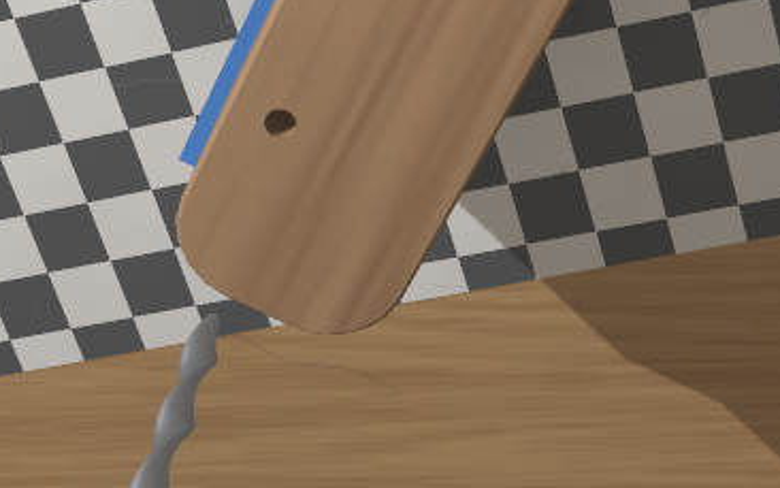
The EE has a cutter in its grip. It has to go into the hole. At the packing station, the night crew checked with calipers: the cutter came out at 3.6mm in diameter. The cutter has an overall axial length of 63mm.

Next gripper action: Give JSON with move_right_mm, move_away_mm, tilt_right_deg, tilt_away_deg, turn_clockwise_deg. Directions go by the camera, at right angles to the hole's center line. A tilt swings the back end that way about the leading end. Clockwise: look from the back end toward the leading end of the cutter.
{"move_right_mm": -0.5, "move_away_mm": 0.2, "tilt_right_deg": 0, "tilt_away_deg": 0, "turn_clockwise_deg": 0}

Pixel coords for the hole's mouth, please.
(280, 123)

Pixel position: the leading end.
(210, 327)

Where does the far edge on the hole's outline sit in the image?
(275, 136)

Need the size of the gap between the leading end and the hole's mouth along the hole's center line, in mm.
40.4 mm

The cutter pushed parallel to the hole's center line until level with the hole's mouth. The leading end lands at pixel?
(284, 123)
